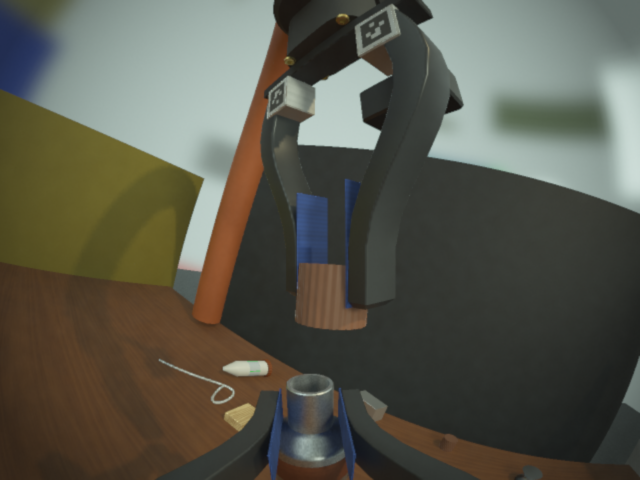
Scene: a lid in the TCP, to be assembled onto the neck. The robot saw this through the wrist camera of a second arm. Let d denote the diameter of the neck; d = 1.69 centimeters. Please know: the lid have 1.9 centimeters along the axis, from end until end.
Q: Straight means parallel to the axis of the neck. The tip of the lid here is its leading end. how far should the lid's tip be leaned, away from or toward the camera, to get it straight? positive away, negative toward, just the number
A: +4°
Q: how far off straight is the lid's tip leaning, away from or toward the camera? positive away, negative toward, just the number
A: -4°
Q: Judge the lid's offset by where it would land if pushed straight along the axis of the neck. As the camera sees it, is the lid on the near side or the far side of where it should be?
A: the far side
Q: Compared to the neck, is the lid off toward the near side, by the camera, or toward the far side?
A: Toward the far side, 1.9 mm.
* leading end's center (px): (330, 322)
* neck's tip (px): (309, 383)
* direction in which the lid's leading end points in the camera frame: [-0.07, 0.99, -0.13]
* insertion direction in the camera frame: [0.01, 1.00, -0.05]
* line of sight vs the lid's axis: 80°
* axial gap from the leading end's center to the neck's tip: 2.26 cm
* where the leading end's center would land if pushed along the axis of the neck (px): (330, 380)
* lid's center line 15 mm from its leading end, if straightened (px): (330, 279)
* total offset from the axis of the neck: 0.75 cm
